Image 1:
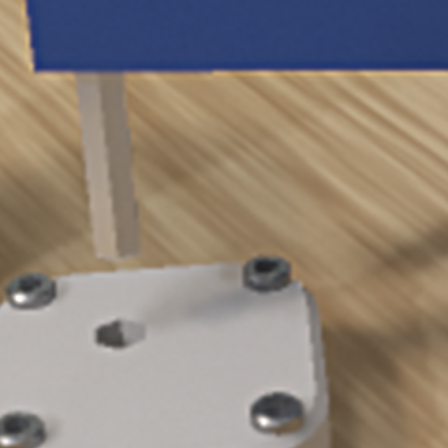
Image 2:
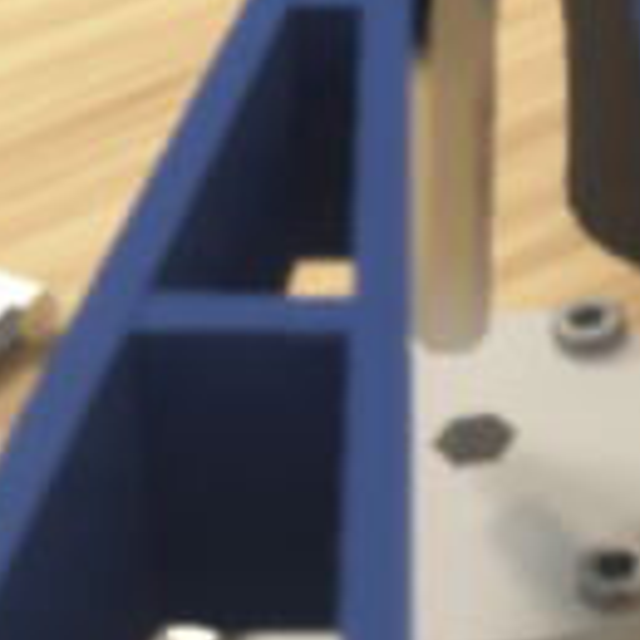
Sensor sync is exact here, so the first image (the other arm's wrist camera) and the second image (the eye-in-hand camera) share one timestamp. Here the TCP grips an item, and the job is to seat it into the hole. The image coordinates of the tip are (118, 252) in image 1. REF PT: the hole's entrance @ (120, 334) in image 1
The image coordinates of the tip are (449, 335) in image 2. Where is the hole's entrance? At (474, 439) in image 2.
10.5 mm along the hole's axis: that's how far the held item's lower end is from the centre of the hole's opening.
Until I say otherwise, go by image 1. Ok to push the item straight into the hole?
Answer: Not yet. Swing the item's back end 10 deg closer to the camera, pivoting on its tip. Move the item 1.0 mm left. Then slide it straight in.
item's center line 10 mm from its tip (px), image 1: (109, 163)
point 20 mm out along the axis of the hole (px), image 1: (100, 174)
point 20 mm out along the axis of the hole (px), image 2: (427, 216)
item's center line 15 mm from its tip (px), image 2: (452, 153)
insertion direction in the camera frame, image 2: [0.18, 0.90, 0.39]
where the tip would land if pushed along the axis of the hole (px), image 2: (473, 448)
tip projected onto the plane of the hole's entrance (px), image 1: (128, 333)
